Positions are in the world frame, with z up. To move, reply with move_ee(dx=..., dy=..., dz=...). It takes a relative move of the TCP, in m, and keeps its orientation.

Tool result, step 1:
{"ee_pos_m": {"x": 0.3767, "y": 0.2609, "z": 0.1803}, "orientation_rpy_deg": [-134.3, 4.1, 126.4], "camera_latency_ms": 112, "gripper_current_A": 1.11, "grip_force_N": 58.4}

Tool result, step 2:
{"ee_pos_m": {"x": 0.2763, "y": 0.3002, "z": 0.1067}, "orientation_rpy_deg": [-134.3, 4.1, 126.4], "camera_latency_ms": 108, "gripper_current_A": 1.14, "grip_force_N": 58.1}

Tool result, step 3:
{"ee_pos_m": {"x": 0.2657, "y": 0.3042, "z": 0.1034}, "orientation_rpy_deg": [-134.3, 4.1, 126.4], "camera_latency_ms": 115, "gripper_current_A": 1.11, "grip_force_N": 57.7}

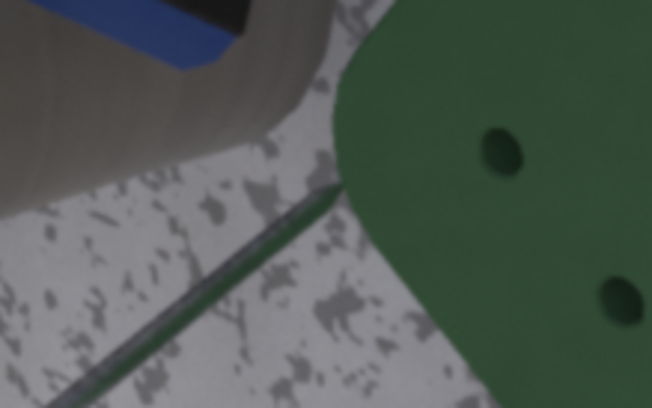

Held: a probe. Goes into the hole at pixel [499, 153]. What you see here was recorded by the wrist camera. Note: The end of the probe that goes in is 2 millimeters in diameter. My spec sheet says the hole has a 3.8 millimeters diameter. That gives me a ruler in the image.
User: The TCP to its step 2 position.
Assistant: move_ee(dx=0.0106, dy=-0.0040, dz=0.0033)
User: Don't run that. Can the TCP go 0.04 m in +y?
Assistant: move_ee(dx=0.0000, dy=0.0400, dz=0.0000)
